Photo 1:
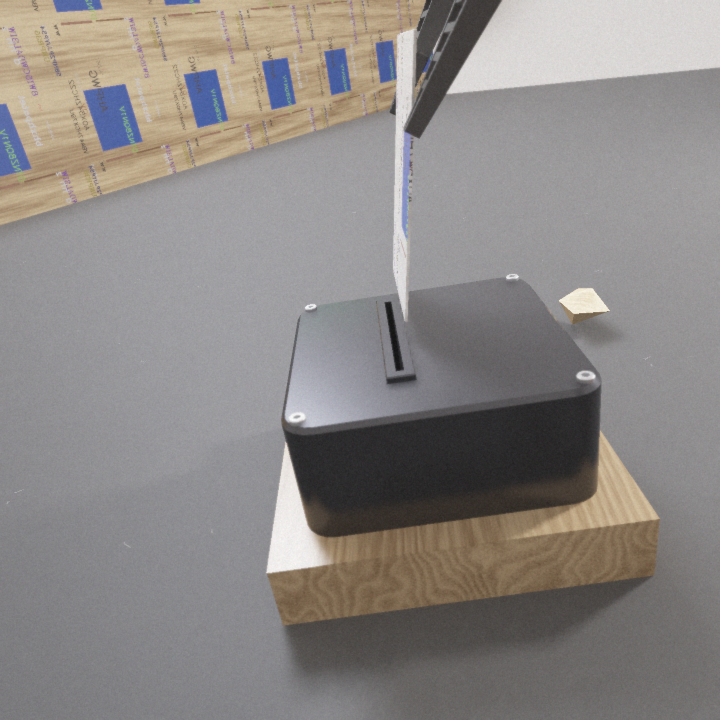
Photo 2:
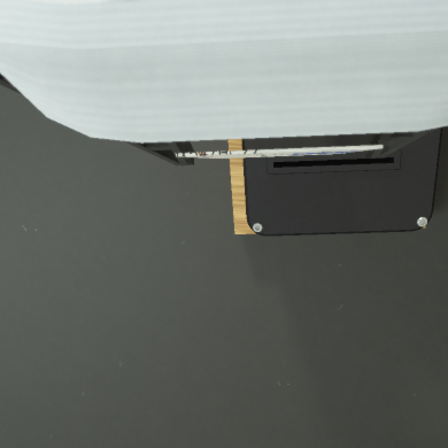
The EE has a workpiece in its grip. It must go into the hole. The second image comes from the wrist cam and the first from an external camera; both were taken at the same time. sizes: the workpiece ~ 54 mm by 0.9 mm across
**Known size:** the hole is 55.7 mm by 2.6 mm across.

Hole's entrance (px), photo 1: x=393, y=332
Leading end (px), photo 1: x=399, y=293
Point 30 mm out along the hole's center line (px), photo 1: x=381, y=247
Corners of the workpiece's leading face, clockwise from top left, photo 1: x=393, y=271, x=395, y=271, x=407, y=320, x=404, y=320
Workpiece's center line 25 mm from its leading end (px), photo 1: x=401, y=227
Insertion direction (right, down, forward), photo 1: [0.14, 0.88, 0.46]
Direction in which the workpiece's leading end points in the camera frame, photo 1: [0.00, 0.89, 0.45]
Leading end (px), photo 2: x=278, y=155
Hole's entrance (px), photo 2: x=333, y=162
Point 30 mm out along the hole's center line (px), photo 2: x=342, y=174
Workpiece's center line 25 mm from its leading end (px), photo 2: x=278, y=154
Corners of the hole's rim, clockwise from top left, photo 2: x=273, y=162, x=394, y=157, x=393, y=163, x=273, y=167
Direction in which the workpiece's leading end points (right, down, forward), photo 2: [0.03, -0.26, 0.97]
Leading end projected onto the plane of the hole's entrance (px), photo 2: x=278, y=154
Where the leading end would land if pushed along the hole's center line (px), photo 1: x=400, y=302
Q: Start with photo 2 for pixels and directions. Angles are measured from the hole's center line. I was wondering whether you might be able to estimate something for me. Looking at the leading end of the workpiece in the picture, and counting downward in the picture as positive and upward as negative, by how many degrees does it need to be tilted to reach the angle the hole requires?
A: -8°
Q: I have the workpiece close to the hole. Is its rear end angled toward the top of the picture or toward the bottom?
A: Top
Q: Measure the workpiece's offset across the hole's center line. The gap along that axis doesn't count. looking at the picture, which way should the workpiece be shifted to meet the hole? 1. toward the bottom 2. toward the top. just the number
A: 1
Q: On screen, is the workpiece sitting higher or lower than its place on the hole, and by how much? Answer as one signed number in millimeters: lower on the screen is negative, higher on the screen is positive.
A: +3.7 mm
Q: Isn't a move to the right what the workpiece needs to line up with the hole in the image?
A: Yes
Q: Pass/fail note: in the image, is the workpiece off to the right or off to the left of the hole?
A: Off to the left
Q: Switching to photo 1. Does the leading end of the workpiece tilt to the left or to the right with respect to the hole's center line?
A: Left
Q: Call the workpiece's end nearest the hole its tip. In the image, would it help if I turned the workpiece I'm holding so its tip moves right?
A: Yes
